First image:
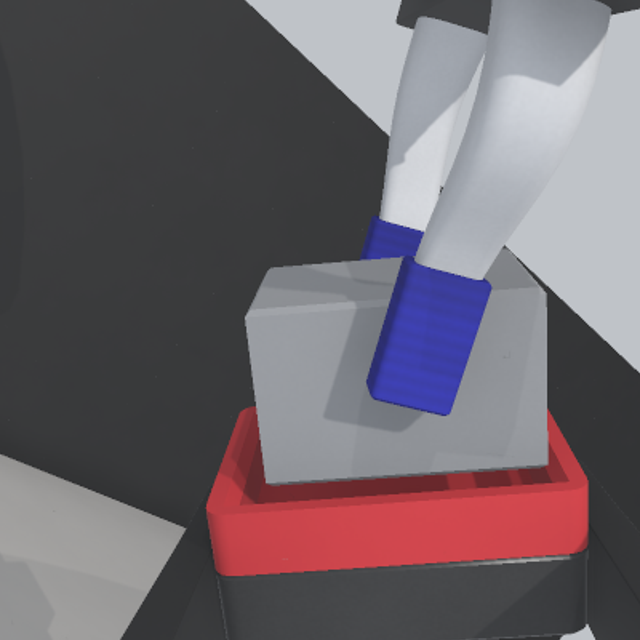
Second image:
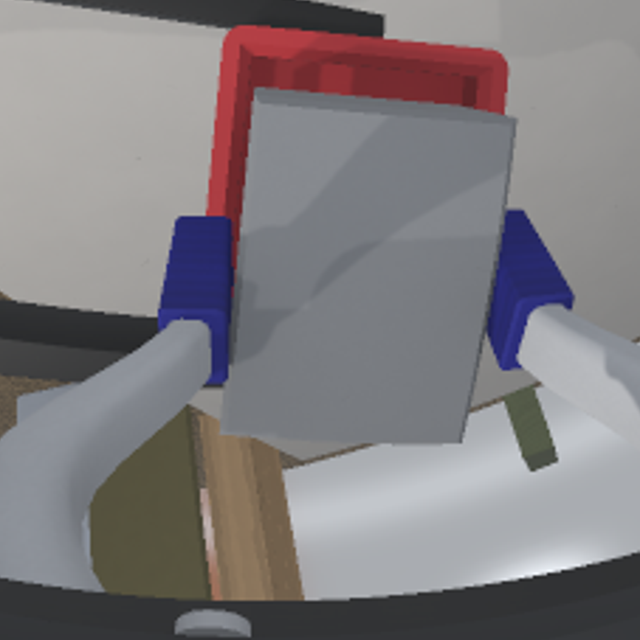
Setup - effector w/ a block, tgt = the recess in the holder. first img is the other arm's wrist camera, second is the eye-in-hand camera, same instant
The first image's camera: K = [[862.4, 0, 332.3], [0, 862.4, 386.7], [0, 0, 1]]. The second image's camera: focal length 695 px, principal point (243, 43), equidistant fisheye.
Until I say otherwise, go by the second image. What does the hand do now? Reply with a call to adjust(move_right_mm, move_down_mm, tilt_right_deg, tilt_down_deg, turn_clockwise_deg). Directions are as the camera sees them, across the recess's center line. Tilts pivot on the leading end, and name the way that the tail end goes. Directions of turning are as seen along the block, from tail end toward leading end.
adjust(2.1, -2.0, 0, 0, 0)
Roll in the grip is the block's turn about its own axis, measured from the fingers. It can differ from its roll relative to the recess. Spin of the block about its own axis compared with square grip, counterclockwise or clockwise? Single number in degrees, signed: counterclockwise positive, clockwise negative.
-5.6
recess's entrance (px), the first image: (390, 441)
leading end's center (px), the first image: (401, 439)
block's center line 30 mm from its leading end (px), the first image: (390, 284)
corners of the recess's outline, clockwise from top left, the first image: (262, 413), (514, 393), (554, 477), (236, 500)
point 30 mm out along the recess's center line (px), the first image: (378, 289)
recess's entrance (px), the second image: (352, 220)
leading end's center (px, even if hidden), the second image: (341, 232)
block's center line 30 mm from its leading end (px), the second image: (367, 286)
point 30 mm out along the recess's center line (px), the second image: (382, 268)
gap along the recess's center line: 1.1 mm
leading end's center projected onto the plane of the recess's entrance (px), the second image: (340, 231)
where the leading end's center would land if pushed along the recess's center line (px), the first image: (401, 444)
